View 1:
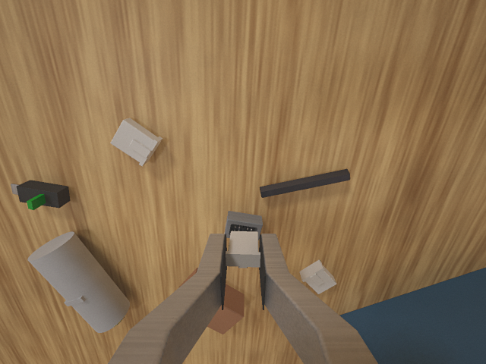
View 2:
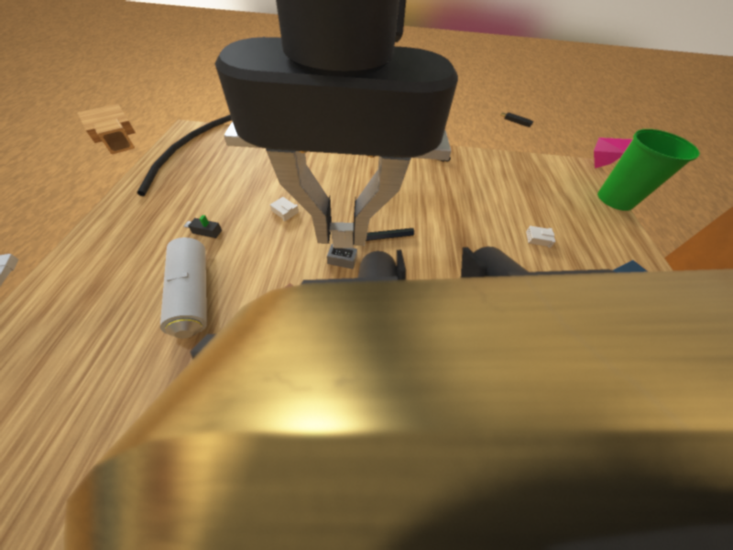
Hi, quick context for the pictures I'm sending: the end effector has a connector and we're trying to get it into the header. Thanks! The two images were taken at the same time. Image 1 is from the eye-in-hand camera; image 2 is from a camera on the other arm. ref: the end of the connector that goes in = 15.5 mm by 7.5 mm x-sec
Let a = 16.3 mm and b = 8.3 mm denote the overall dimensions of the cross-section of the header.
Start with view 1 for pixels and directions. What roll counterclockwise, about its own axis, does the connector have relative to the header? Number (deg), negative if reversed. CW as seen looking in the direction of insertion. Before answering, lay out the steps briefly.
Across its leading end, its midline runs from (230,236) to (258,236)
Matched to the header, that would run from (231,234) to (257,238)
So it's rolled about 10° counterclockwise
Answer: 10
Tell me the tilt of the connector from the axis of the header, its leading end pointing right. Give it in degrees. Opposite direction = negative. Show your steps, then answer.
Leading end at (244,236)
10 mm back along its center line: (243,248)
If it were straight, that would be at (244,248)
The difference has a component of 0.8 px left
At about 1.88 px/mm, that's 0.8 / 1.88 = 0.4 mm
Its rear end leans asin(0.4 / 10) = 2° that way, so its leading end points right
Answer: 2
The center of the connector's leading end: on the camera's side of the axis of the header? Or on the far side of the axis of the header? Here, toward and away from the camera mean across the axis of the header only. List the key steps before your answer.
View 1: leading end at (244,236), header at (243,231)
View 2: leading end at (343,244), header at (342,252)
Let g be the gap along the axis, d the offset away from view 1's camera, and s the offset to the right in view 1
s ≈ 0.8 mm
In view 1 it looks 2.8 mm out along the axis: 0.59 g + 0.81 d = 2.8
In view 2 it looks 5.8 mm out along the axis: 0.66 g - 0.75 d - 0.06 s = 5.8
Solving: g = 7.0 mm, d = -1.6 mm
Answer: Camera's side
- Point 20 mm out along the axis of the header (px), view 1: (243,254)
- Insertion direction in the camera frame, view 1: [0.00, -0.40, 0.92]
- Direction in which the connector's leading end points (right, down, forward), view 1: [0.04, -0.40, 0.92]
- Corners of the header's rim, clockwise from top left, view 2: (333,246), (353,250), (351,258), (330,254)
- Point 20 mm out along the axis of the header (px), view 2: (342,234)
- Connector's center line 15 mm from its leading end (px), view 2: (342,230)
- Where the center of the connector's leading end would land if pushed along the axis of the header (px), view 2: (343,250)
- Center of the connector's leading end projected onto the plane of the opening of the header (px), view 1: (244,229)
